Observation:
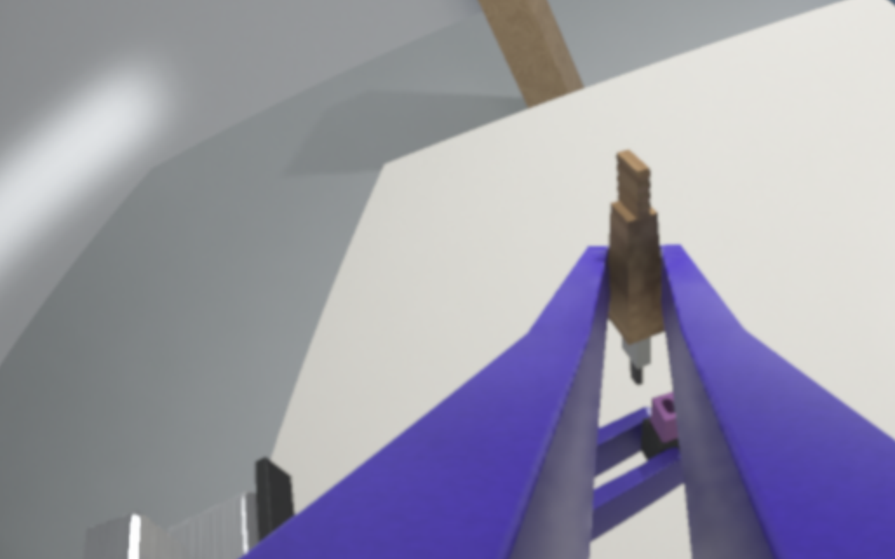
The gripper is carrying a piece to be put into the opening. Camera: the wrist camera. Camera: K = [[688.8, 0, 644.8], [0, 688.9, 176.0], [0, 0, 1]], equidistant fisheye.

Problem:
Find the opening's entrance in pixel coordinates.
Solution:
[669, 405]
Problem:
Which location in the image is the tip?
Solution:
[636, 379]
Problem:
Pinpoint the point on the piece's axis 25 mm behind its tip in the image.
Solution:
[635, 299]
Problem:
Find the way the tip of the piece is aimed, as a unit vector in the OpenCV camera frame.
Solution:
[0.00, 0.86, 0.51]
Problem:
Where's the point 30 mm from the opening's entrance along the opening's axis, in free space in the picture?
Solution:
[678, 317]
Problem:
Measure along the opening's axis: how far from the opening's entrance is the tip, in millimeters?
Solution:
10.2 mm
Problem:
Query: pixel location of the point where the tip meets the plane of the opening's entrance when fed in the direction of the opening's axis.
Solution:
[635, 406]
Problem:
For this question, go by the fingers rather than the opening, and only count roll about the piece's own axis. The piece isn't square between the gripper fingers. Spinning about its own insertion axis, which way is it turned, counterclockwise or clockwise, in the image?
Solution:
counterclockwise
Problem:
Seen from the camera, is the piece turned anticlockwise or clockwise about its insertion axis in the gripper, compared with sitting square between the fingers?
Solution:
Anticlockwise
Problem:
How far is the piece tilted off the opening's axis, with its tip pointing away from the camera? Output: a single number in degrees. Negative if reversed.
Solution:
0
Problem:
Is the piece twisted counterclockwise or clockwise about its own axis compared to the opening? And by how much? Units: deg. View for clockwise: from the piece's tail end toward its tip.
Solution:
Can't tell exactly from this view: probably between 21° clockwise and 11° counterclockwise. I'd look again from closer, or from another side.
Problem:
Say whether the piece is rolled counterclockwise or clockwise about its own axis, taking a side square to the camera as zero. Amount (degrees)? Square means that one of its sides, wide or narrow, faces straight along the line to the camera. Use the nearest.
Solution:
Can't tell exactly from this view: probably between 2° counterclockwise and 33° counterclockwise. I'd look again from closer, or from another side.
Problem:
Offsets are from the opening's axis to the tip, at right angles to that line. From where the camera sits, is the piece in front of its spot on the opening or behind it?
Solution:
in front
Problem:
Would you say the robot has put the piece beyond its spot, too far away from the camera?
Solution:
No
